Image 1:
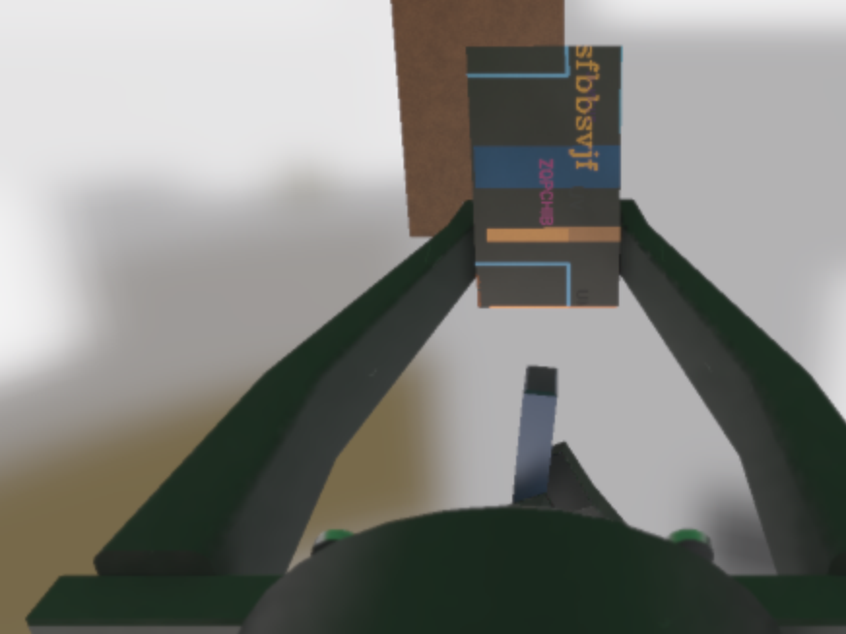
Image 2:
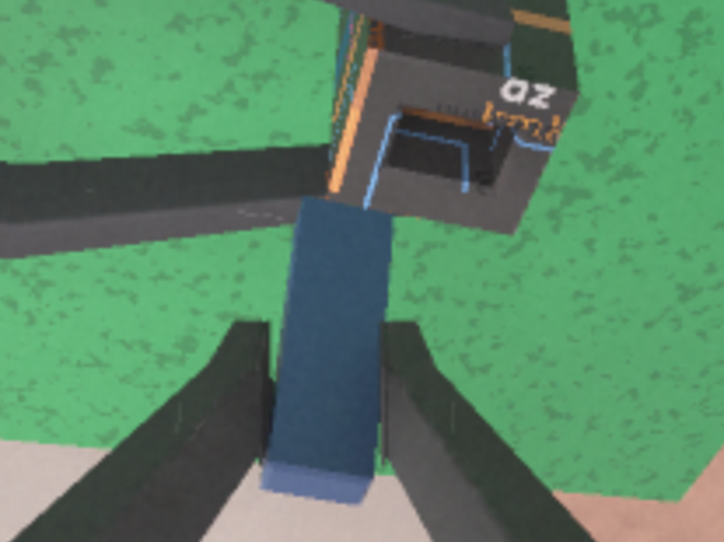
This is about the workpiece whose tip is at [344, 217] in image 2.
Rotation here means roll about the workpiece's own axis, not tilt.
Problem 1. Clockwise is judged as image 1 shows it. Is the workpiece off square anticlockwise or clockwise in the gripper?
anticlockwise
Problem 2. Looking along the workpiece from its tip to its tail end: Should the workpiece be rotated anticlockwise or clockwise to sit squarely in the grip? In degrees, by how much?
clockwise, 13 deg
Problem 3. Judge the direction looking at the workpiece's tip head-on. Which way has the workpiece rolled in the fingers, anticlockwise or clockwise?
anticlockwise
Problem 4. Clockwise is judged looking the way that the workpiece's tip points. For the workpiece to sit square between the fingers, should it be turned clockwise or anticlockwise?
anticlockwise
